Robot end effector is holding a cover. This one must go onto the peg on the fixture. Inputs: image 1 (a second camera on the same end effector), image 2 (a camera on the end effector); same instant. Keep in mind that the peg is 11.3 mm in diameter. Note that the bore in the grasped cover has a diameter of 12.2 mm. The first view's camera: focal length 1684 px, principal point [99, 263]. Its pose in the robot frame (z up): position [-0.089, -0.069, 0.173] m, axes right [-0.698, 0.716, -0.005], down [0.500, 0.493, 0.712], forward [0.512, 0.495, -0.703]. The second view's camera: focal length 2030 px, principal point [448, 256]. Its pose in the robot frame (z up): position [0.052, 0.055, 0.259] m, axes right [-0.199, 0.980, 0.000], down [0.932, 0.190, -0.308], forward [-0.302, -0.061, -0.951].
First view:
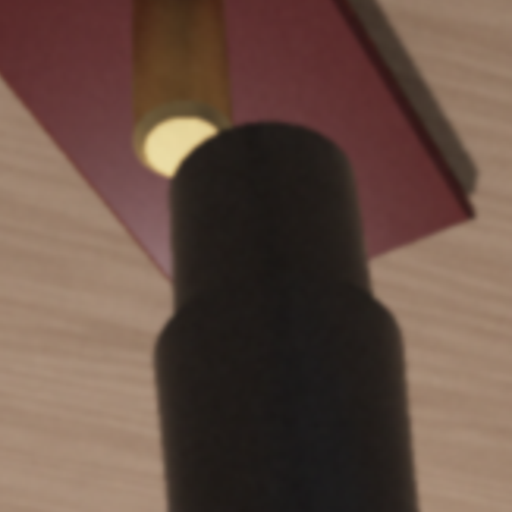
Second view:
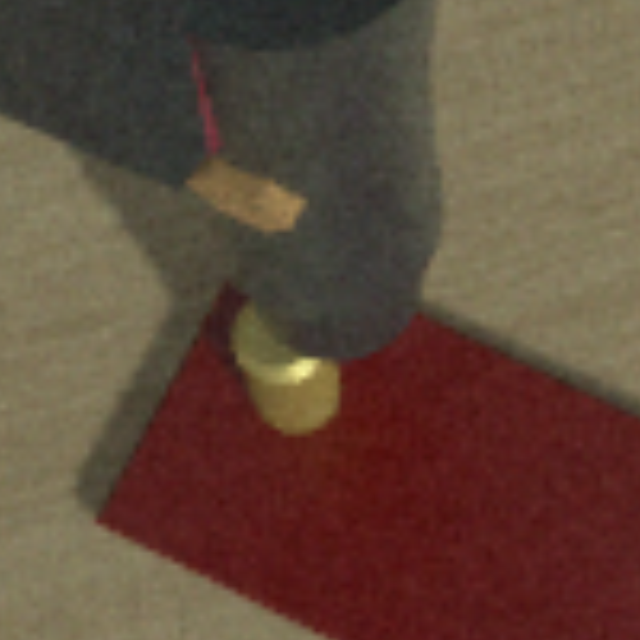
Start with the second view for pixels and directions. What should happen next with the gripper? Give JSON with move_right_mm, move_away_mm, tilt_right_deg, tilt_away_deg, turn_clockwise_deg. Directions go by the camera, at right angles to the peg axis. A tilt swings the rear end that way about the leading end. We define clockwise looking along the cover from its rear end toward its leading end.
{"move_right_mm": -7.6, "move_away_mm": -3.0, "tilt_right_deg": 0, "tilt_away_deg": 0, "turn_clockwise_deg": 0}

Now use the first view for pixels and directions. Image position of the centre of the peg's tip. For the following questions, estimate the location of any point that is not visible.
[184, 147]

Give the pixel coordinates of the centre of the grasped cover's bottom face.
[261, 190]

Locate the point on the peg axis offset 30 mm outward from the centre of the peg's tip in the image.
[193, 350]

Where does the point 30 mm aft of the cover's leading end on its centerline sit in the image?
[282, 406]

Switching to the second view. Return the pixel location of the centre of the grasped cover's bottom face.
[335, 276]

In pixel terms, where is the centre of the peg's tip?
[280, 332]

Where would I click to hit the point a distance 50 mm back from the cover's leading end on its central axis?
[310, 113]

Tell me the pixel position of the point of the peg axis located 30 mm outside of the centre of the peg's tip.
[257, 252]

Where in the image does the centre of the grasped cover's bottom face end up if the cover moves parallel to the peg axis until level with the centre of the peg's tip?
[338, 294]

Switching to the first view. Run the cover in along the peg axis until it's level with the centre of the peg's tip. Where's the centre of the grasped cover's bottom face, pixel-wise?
[257, 146]
